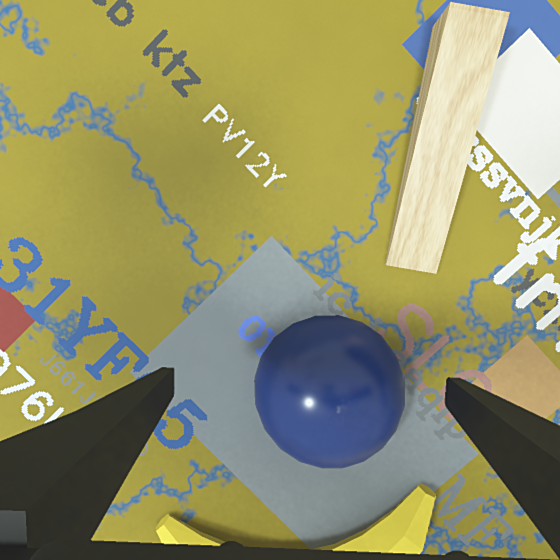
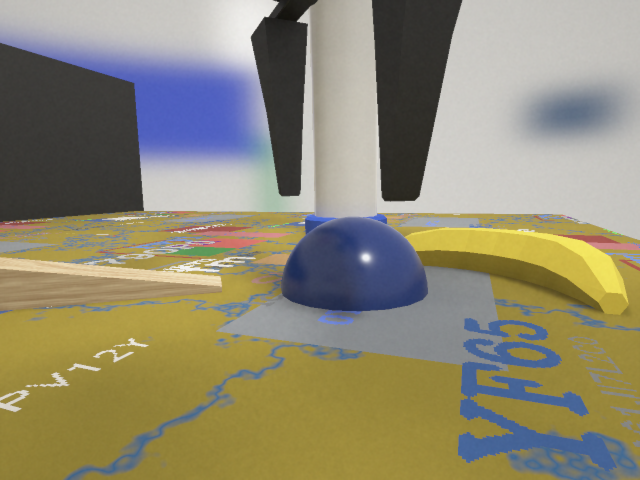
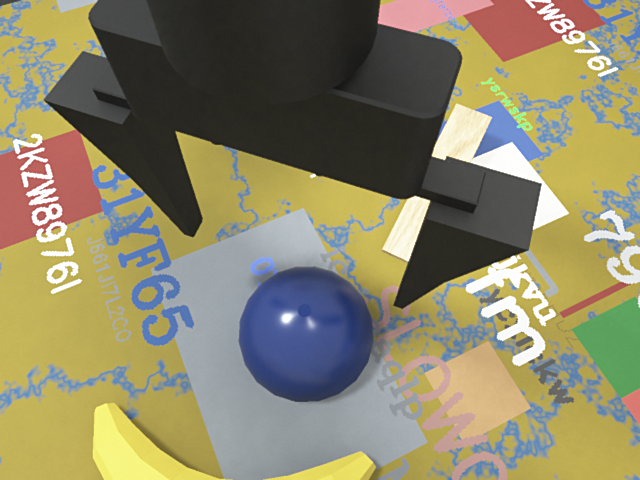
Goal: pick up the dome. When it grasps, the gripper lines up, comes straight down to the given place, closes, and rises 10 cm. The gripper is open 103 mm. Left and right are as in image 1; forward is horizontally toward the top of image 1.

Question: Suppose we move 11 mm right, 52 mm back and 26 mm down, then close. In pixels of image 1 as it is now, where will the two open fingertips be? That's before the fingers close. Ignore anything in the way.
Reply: (217, 471) and (444, 480)

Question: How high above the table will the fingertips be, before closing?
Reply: 21 mm

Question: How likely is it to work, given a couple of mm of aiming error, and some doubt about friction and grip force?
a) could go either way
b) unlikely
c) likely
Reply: b

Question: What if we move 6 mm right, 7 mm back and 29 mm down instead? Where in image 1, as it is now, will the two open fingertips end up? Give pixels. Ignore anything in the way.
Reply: (205, 372) and (434, 380)

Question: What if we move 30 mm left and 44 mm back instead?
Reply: (102, 488) and (363, 498)
